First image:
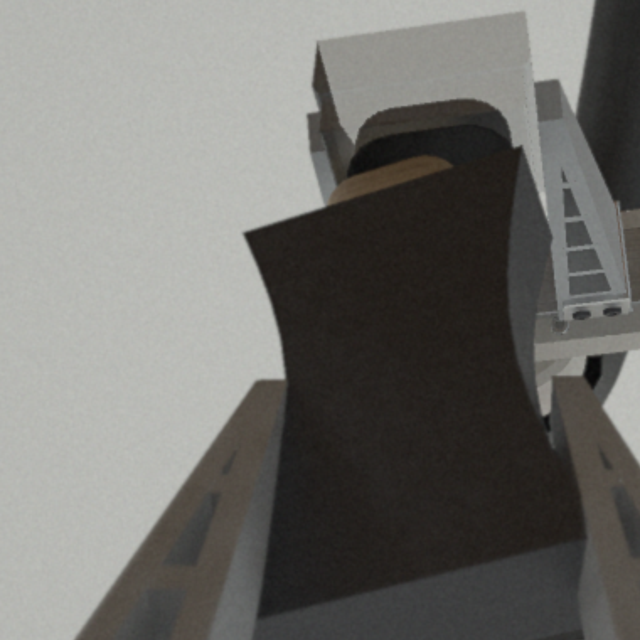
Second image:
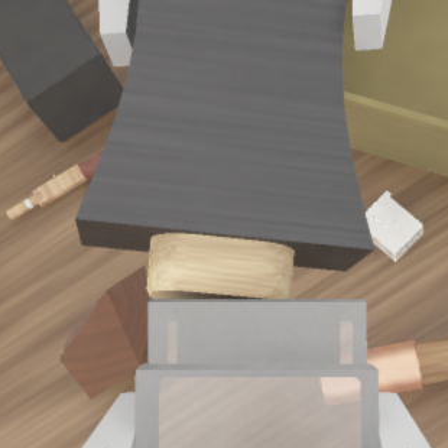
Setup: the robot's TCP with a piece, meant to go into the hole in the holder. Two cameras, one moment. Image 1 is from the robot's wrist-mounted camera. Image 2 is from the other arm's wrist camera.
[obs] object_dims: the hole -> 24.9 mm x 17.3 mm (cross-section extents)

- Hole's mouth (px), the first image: [434, 181]
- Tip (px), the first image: [397, 200]
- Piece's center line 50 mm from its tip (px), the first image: [418, 452]
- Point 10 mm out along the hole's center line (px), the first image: [435, 223]
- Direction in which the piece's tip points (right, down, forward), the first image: [-0.10, -0.75, 0.65]
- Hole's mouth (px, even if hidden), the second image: [258, 311]
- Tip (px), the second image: [218, 301]
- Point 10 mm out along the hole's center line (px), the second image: [258, 247]
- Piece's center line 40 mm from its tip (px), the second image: [236, 46]
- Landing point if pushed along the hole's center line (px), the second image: [218, 309]
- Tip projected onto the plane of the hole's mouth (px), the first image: [398, 194]
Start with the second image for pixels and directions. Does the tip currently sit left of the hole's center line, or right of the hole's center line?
Left
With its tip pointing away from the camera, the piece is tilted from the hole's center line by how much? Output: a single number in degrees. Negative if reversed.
0
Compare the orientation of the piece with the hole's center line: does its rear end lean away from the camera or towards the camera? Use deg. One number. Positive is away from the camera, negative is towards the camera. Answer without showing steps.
0
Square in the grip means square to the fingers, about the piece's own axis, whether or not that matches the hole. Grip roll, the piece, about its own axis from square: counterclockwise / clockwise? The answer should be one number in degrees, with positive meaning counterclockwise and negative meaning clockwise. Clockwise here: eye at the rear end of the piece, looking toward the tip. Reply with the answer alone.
18
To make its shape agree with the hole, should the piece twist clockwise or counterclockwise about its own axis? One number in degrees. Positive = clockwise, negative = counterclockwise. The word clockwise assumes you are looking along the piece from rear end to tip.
9
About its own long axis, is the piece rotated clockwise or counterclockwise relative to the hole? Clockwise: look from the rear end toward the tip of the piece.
Counterclockwise
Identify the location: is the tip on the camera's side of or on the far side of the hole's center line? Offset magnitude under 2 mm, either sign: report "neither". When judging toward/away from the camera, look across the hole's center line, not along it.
neither
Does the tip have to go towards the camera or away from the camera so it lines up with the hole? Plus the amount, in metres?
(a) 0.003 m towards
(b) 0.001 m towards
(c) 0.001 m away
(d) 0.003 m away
c
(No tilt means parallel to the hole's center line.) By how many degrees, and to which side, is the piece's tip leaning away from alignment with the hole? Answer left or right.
4 degrees, left
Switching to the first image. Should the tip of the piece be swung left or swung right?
It should be swung right.
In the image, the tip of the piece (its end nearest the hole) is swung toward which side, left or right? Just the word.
left
